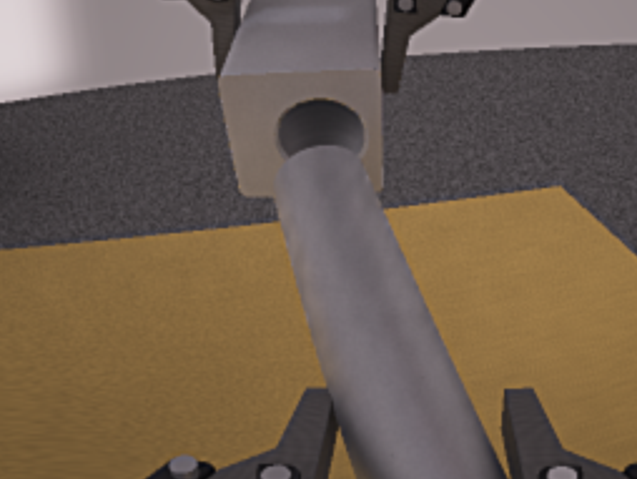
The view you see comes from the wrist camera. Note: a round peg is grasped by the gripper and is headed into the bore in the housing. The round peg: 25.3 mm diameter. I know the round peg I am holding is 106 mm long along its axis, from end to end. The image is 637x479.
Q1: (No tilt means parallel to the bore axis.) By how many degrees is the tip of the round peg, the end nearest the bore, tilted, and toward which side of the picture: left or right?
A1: 15° to the left
